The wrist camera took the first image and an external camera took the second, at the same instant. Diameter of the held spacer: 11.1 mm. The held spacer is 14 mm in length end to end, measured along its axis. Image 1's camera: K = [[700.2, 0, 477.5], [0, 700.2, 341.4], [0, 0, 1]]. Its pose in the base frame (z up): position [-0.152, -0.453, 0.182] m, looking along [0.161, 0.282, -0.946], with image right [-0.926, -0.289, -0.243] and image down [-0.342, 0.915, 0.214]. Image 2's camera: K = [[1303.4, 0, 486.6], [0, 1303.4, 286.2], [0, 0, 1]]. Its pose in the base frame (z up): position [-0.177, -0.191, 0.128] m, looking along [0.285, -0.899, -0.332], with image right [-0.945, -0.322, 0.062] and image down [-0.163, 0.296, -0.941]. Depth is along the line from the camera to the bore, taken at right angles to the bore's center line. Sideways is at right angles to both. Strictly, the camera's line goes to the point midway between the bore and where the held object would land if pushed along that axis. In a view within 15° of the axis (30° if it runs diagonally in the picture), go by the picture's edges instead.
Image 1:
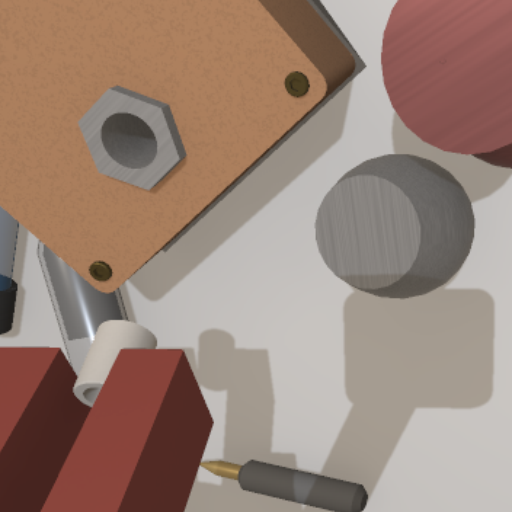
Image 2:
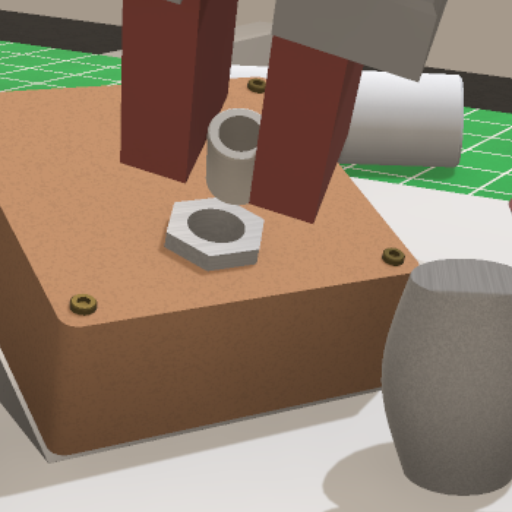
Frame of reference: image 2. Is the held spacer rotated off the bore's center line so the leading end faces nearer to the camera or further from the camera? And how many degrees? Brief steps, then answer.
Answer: If it were straight, the held spacer would be seen about 57° from end-on
It's seen about 32° from end-on
Its tail end leans 57 - 32 = 25° nearer to the camera, so its leading end points further from the camera
Answer: further, 25°
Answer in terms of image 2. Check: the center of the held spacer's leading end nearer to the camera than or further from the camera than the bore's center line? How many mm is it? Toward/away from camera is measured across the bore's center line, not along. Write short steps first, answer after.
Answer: Image 2: leading end at [237, 179], bore at [216, 225]
Image 1: leading end at [128, 336], bore at [129, 141]
Let g be the gap along the axis, d the offset away from image 2's camera, and s the offset to the right in image 2
s ≈ 2.4 mm
In image 2 it looks 8.9 mm out along the axis: 0.82 g + 0.58 d = 8.9
In image 1 it looks 31.6 mm across the axis (down is positive): -0.97 d + 0.24 s = 31.6
Solving: g = 33.5 mm, d = -32.0 mm
Answer: nearer, 32.0 mm
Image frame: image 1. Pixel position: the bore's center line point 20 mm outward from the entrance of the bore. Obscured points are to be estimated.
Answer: [82, 164]
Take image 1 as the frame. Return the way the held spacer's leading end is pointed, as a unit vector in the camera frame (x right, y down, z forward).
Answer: [0.01, -0.80, 0.59]
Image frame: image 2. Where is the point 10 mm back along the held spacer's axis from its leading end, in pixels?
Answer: [239, 148]
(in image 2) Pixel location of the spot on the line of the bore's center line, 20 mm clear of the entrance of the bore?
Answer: [230, 147]
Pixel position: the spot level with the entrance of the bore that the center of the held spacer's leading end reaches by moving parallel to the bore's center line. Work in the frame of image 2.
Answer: [211, 320]
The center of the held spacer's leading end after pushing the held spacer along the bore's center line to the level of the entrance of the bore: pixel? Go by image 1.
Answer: [192, 270]
